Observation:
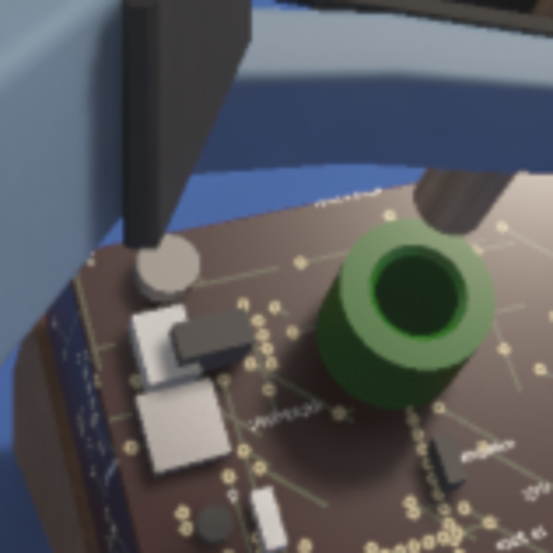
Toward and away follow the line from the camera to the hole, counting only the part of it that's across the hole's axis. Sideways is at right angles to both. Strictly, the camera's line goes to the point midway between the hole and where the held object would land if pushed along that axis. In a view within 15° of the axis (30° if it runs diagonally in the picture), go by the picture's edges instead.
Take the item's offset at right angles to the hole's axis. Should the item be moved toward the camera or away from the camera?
away from the camera
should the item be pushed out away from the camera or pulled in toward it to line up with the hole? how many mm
pushed out away from the camera, 1.8 mm
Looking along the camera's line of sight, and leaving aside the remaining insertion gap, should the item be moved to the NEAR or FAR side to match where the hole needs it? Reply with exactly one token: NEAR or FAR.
FAR
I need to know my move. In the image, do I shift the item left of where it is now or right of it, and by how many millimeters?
Right of it, 2.7 mm
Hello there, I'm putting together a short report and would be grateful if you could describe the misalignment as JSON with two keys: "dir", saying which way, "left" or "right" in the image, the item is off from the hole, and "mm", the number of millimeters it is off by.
{"dir": "left", "mm": 2.7}
